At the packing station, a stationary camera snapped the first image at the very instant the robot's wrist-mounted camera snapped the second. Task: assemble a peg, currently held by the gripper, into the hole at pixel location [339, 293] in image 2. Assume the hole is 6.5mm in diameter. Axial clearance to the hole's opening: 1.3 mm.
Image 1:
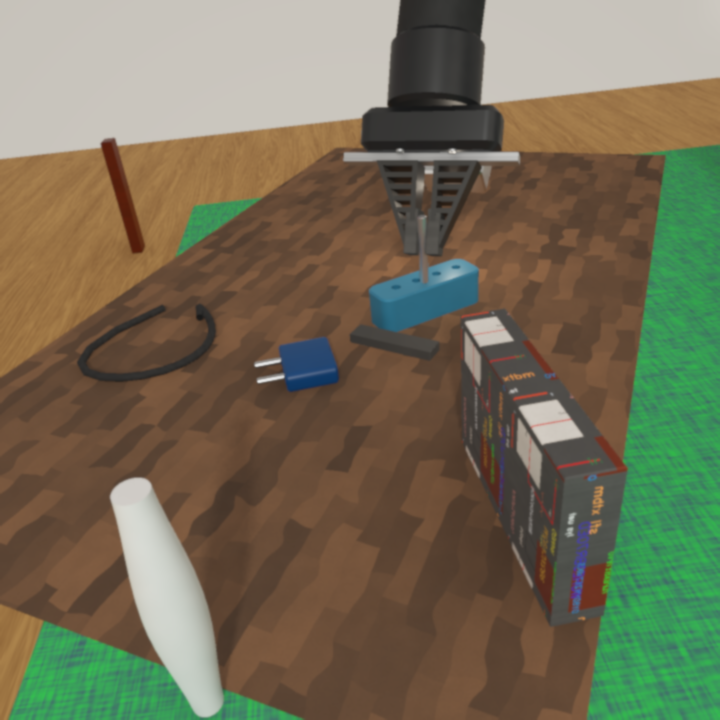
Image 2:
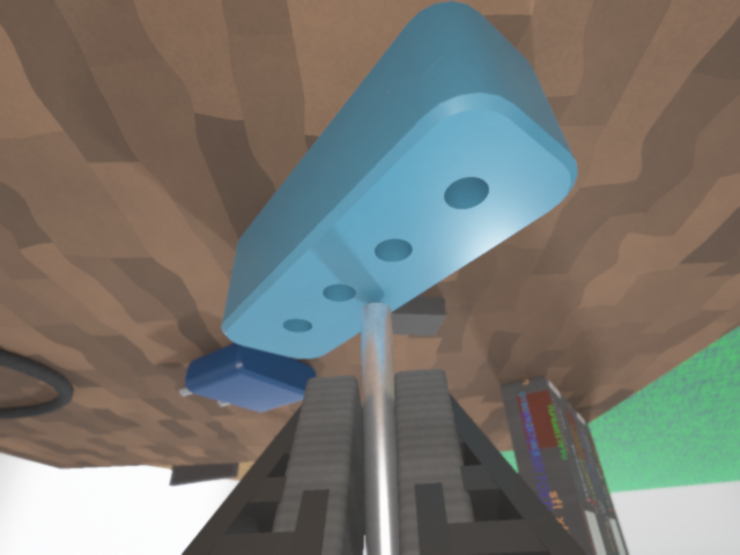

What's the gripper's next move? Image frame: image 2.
Shift the peg 7.2 mm left and 3.8 mm closer to the camera. Then guide it straight in.
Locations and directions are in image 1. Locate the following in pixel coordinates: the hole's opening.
(416, 280)
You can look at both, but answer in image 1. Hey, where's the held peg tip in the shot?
(424, 282)
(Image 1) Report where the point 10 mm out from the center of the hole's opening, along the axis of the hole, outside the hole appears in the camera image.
(415, 267)
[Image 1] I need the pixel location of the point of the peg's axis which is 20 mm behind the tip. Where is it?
(423, 254)
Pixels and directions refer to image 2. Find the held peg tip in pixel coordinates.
(375, 307)
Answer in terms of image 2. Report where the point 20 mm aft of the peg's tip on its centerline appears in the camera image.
(379, 406)
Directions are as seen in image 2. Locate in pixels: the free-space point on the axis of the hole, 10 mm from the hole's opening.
(338, 339)
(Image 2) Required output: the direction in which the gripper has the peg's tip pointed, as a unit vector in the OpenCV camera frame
[-0.04, -0.82, 0.57]
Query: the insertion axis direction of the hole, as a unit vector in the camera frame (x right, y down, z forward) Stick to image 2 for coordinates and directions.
[-0.04, -0.82, 0.56]
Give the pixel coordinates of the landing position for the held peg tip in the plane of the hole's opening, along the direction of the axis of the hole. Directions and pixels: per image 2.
(375, 302)
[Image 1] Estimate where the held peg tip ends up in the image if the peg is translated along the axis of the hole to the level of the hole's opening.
(424, 283)
